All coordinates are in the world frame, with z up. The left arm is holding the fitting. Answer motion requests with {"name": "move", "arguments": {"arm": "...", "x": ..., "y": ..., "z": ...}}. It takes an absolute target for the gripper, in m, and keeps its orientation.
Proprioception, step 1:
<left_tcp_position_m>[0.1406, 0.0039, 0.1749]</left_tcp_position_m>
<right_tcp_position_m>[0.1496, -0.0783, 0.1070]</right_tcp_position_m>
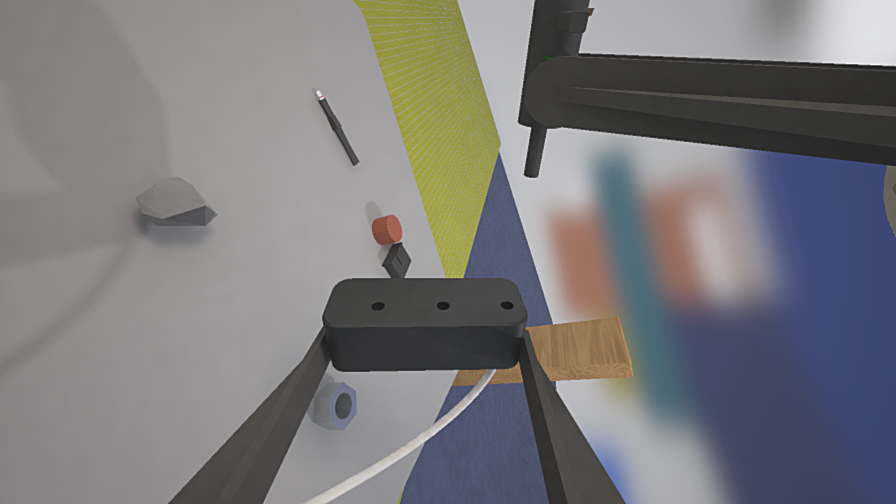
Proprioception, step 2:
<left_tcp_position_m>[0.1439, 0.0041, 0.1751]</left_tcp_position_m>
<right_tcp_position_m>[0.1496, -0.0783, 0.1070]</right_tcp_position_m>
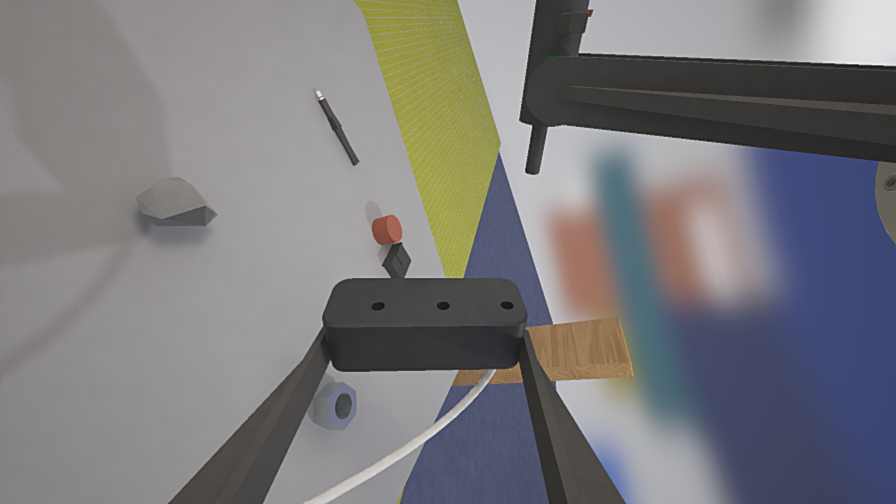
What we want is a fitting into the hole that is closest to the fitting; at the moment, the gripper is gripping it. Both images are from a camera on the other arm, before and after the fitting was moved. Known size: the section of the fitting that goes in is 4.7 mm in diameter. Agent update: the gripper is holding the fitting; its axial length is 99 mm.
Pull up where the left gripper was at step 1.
[0.1406, 0.0039, 0.1749]

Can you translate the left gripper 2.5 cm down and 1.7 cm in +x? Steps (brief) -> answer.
Now at [0.1439, 0.0041, 0.1751]
Move by [0.0170, 0.0000, -0.0250]
x: 0.1439 + 0.0170 = 0.1609
y: 0.0041 + 0.0000 = 0.0041
z: 0.1751 - 0.0250 = 0.1501
Answer: {"name": "move", "arguments": {"arm": "left", "x": 0.1609, "y": 0.0041, "z": 0.1501}}
